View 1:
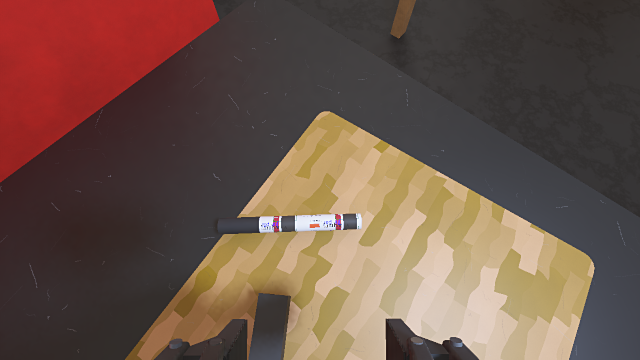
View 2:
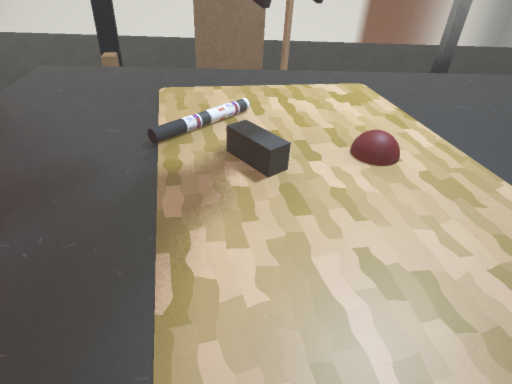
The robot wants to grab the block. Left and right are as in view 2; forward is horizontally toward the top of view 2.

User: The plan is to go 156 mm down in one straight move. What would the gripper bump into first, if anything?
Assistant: The block
